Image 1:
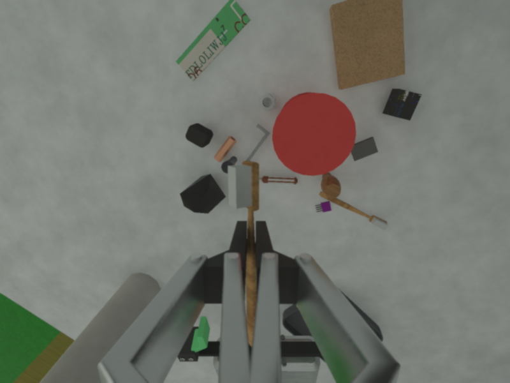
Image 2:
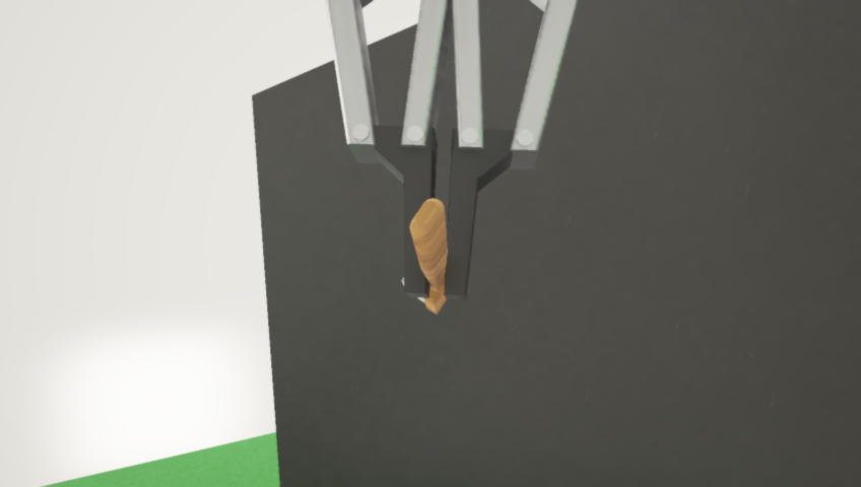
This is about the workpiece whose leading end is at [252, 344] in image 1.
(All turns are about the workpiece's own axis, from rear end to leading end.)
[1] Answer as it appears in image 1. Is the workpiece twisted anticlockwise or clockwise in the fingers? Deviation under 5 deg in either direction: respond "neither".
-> anticlockwise

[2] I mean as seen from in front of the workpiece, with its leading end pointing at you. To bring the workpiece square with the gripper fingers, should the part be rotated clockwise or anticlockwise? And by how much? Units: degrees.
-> 30 deg anticlockwise

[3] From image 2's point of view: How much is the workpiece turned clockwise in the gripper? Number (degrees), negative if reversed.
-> +30
